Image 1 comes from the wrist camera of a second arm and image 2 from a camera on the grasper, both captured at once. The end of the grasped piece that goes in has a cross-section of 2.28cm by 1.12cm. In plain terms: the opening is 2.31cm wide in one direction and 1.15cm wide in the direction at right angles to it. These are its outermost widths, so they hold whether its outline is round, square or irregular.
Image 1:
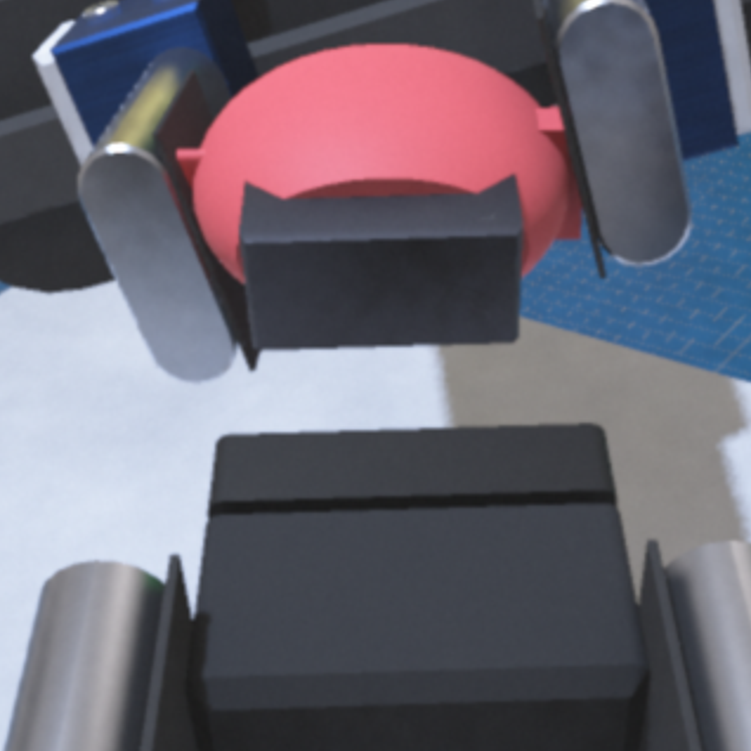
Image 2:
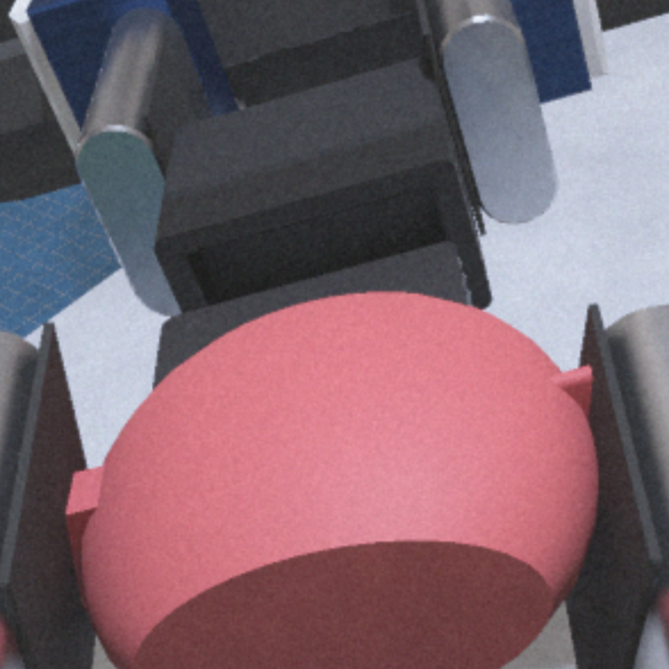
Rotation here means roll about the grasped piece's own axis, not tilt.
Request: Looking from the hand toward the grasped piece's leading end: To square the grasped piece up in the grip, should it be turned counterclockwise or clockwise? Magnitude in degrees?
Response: 16° clockwise

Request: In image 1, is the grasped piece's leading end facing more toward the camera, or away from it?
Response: Toward

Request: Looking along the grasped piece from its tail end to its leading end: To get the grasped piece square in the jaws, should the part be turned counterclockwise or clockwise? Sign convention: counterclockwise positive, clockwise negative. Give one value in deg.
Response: -16

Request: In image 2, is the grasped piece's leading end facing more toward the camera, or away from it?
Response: Away

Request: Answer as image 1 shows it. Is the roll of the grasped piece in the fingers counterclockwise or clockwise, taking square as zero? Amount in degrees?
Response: 16° clockwise
